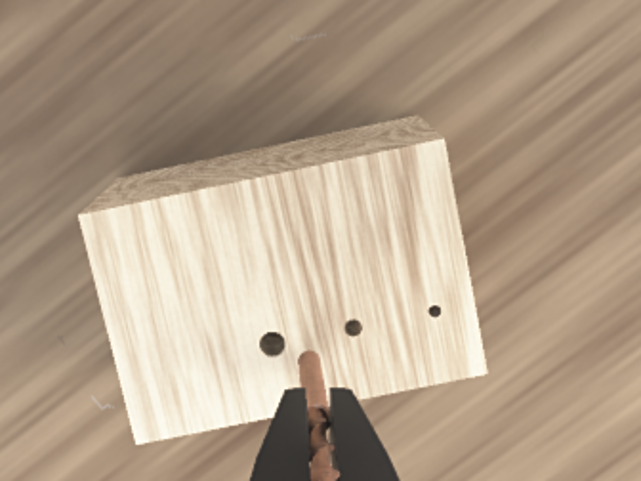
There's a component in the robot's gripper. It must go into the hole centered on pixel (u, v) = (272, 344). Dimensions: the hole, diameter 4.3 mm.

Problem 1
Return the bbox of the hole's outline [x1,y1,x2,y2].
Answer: [259, 332, 285, 356]
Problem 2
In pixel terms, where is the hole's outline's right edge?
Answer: (285, 344)
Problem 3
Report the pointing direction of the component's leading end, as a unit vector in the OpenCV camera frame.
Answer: [-0.04, -0.21, 0.98]
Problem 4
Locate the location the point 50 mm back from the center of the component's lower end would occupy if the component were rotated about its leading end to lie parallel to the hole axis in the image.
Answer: (312, 470)
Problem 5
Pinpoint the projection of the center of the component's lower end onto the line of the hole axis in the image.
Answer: (272, 347)
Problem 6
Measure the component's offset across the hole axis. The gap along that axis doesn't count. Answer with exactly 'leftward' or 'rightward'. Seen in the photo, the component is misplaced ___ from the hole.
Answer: rightward
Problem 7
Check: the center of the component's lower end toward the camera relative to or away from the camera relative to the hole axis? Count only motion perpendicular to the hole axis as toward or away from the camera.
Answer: Away
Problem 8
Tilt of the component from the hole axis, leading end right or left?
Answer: Left
